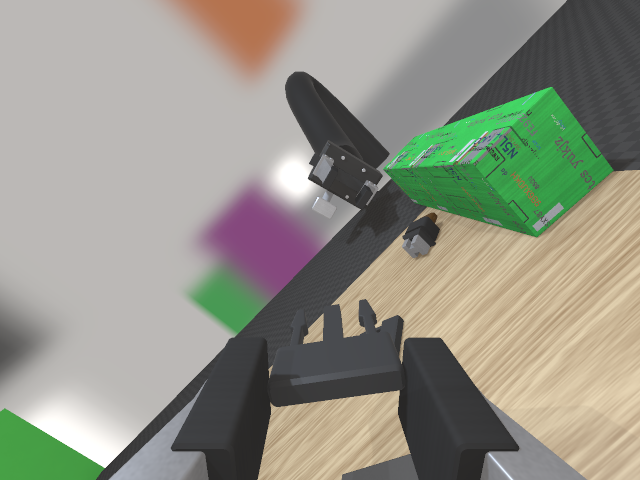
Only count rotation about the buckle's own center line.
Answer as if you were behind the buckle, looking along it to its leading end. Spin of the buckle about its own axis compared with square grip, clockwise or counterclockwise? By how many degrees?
11 degrees counterclockwise
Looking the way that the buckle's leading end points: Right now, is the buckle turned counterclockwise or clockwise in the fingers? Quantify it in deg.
11 degrees counterclockwise
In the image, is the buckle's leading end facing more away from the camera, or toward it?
Away
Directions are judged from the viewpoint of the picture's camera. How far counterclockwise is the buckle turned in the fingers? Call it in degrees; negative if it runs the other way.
+11
